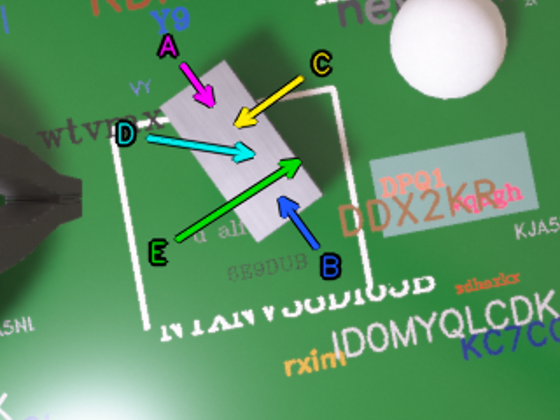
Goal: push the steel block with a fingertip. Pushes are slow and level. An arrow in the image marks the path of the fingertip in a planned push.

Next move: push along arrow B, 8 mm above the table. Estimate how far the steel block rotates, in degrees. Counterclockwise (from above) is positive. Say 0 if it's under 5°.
0
